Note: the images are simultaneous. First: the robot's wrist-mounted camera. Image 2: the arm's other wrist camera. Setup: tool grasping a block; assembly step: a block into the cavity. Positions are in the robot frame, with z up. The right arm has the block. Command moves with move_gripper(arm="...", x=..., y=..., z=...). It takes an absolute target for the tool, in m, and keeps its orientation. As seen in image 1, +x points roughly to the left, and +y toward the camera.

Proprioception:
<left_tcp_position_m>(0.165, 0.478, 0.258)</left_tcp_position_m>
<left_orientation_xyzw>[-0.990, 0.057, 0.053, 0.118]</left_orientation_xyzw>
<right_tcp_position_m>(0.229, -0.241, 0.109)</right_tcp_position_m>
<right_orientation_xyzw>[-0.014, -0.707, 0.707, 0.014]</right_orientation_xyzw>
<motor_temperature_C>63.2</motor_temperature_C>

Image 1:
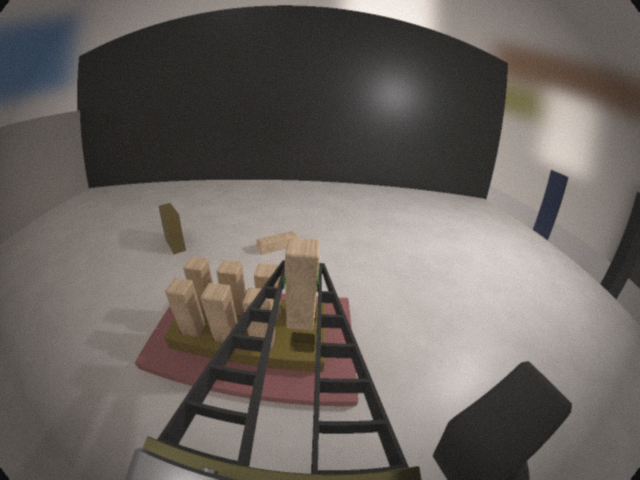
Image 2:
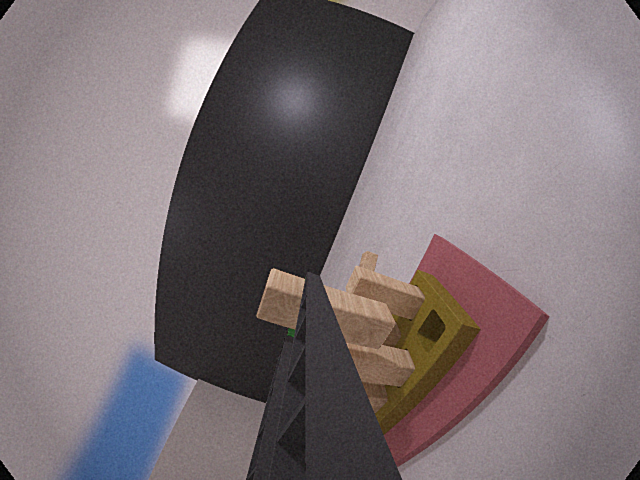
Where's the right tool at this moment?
(0.229, -0.241, 0.109)
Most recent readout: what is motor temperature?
63.2 C
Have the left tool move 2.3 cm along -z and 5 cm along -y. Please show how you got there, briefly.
Now at (0.165, 0.478, 0.258)
Move by (0.000, -0.050, -0.023)
x: 0.165 + 0.000 = 0.165
y: 0.478 - 0.050 = 0.428
z: 0.258 - 0.023 = 0.235
Final answer: move_gripper(arm="left", x=0.165, y=0.428, z=0.235)
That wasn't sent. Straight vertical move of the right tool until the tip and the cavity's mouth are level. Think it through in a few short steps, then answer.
Now at (0.229, -0.241, 0.109)
Move by (0.000, 0.000, -0.036)
x: 0.229 + 0.000 = 0.229
y: -0.241 + 0.000 = -0.241
z: 0.109 - 0.036 = 0.073
Final answer: move_gripper(arm="right", x=0.229, y=-0.241, z=0.073)
